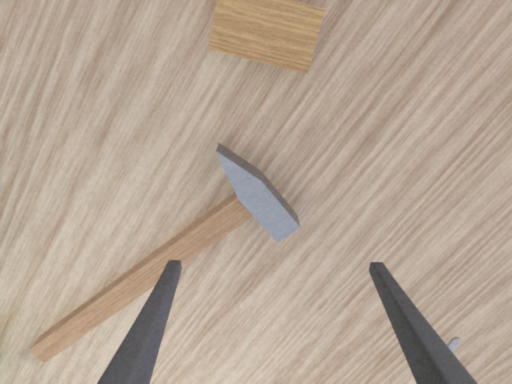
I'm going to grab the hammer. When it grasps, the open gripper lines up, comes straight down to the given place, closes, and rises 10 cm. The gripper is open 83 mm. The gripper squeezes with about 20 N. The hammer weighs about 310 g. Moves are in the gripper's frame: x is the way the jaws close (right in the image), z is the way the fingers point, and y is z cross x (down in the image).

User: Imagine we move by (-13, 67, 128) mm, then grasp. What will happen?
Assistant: A finger hits the hammer on the way in.
